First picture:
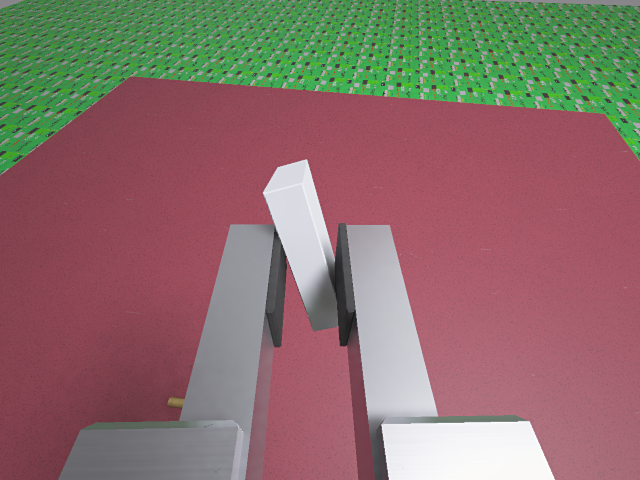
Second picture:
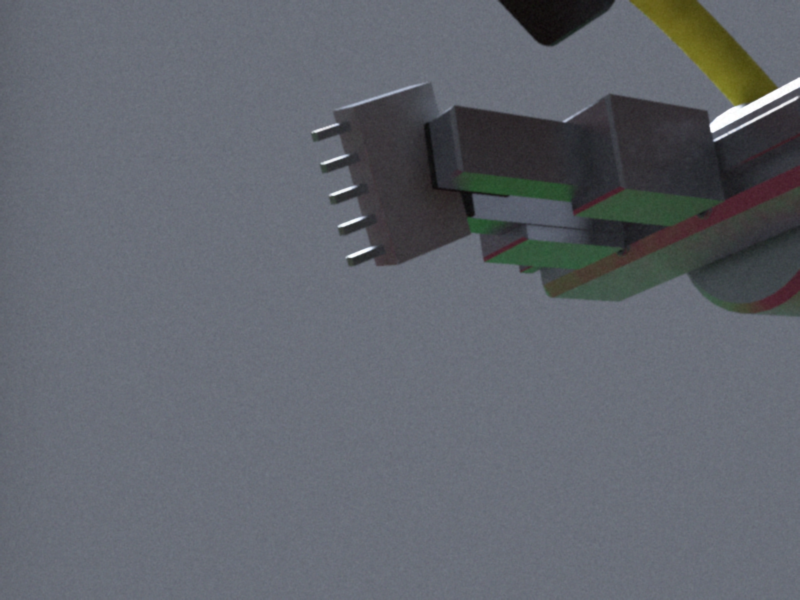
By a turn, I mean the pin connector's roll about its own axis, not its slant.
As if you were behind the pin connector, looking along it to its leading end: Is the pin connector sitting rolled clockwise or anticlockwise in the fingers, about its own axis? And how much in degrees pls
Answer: 16° anticlockwise
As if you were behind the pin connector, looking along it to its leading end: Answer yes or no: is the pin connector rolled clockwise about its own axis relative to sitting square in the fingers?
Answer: No
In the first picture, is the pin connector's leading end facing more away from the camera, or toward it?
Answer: Away
